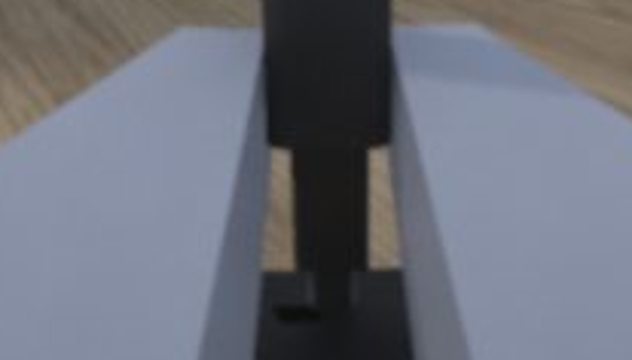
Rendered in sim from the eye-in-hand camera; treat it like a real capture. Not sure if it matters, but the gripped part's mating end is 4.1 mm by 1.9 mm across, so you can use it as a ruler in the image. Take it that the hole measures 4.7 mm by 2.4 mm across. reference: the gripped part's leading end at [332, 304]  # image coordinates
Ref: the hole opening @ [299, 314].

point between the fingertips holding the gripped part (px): [328, 94]
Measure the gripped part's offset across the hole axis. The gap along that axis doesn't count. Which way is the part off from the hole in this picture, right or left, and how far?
Right, 3 mm
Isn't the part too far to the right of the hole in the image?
Yes
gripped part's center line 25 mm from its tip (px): [327, 37]
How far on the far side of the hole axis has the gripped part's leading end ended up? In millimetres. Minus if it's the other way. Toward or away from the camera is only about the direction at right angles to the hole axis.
+1
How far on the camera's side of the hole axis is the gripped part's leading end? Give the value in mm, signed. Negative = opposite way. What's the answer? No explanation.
-1
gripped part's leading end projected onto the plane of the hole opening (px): [332, 306]
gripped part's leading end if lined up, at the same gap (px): [299, 312]
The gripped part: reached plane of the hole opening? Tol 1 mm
yes
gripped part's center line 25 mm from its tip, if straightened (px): [327, 36]
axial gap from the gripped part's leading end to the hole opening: 0 mm
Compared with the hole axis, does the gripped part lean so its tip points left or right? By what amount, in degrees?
0°
